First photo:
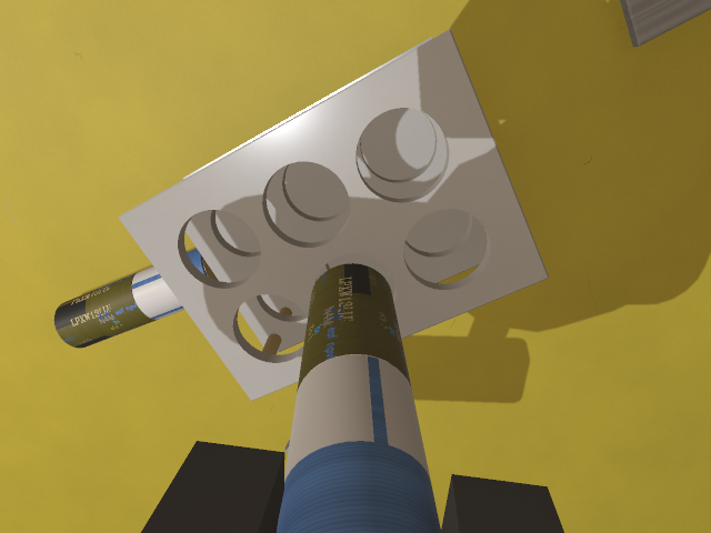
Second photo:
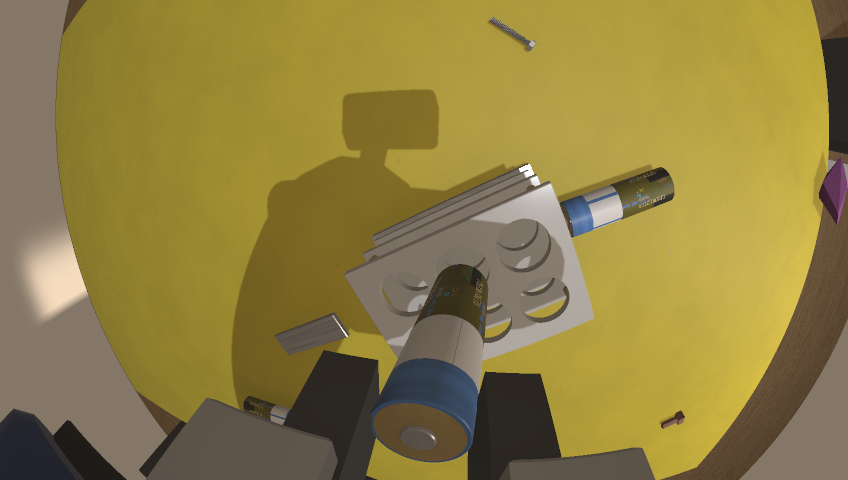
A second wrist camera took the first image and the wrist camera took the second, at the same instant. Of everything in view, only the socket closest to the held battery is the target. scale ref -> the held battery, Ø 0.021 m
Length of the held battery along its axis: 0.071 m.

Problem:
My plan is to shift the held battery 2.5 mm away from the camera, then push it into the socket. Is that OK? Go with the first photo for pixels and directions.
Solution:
Not yet. Tilt the held battery's tail end 4° left, pivoting on its tip. Then make that move, and guide it straight in.
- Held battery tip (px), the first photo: [351, 299]
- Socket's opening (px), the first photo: [355, 292]
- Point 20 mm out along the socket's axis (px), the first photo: [350, 328]
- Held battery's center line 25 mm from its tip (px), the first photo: [353, 358]
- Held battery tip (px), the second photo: [461, 289]
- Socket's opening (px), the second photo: [461, 272]
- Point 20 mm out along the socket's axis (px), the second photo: [459, 295]
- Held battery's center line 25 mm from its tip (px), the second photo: [452, 322]
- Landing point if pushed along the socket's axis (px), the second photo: [462, 277]
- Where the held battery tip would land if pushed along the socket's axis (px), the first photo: [353, 284]
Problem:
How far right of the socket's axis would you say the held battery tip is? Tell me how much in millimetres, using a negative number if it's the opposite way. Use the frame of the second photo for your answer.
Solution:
0.4
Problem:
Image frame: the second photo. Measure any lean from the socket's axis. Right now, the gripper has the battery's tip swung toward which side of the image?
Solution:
Right
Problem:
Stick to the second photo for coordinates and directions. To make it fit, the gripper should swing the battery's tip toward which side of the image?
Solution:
Left
